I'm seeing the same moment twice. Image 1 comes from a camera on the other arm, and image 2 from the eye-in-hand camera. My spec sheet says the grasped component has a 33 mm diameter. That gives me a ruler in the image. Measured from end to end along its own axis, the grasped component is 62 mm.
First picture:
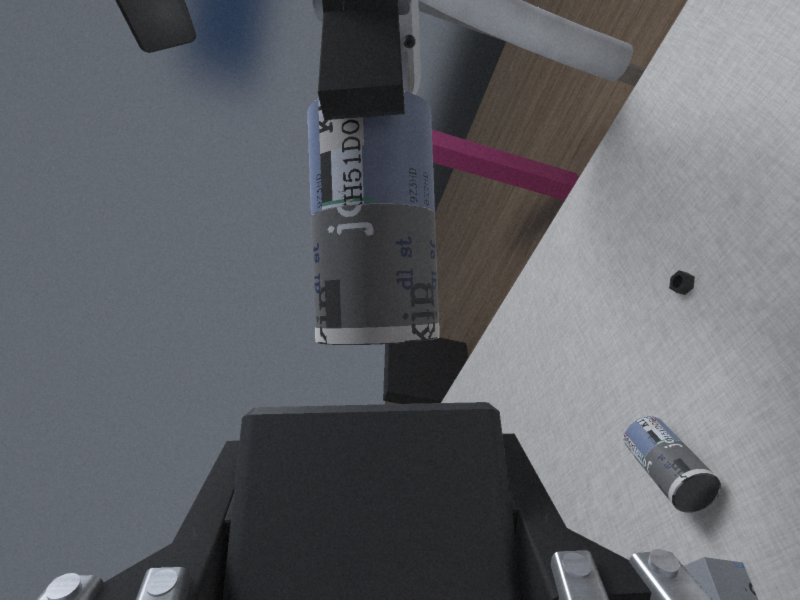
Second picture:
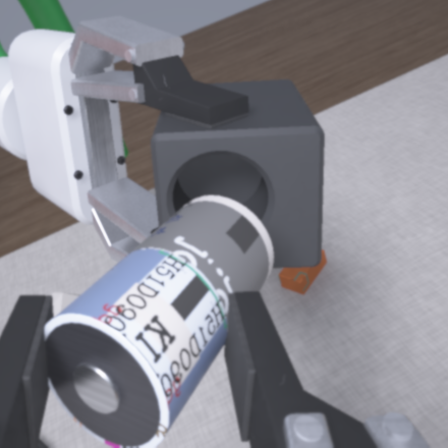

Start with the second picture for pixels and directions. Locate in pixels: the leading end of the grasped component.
(222, 245)

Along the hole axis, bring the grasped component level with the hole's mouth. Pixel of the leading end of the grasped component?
(221, 210)

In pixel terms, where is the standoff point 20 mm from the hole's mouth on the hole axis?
(221, 230)

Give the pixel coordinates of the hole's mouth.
(220, 201)

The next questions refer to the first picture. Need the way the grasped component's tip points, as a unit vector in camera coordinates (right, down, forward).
[0.04, 1.00, -0.01]

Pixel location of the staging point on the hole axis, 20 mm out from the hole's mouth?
(364, 349)

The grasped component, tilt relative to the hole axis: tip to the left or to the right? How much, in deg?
1° right

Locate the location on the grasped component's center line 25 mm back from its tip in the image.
(374, 246)

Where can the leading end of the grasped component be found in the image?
(377, 340)

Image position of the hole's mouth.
(365, 425)

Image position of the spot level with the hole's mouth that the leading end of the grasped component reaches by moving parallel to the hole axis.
(379, 425)

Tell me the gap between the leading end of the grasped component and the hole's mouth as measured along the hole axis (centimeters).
2.3

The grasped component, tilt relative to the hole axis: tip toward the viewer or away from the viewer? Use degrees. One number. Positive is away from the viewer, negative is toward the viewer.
25

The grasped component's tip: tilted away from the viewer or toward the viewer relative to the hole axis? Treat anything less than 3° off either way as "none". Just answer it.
away
